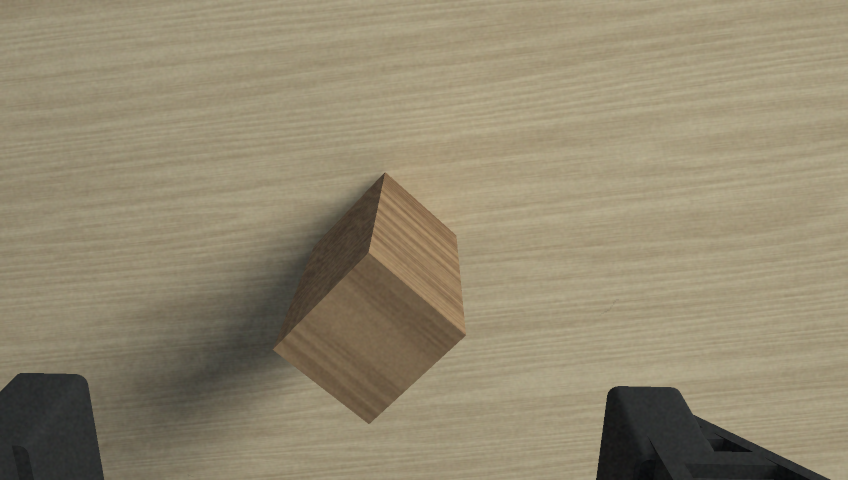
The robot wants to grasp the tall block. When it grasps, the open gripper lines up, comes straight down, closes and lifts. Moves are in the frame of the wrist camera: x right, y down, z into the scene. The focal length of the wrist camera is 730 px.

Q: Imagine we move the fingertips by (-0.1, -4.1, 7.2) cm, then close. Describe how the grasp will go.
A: It slips out as the fingers close.

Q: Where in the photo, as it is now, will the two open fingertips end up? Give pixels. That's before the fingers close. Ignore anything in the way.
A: (225, 184) and (522, 191)

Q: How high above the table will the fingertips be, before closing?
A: 3.4 cm

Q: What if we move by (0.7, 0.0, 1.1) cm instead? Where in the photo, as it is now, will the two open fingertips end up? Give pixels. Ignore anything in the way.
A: (173, 414) and (628, 424)

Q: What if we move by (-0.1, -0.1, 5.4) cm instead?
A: (206, 361) and (536, 368)
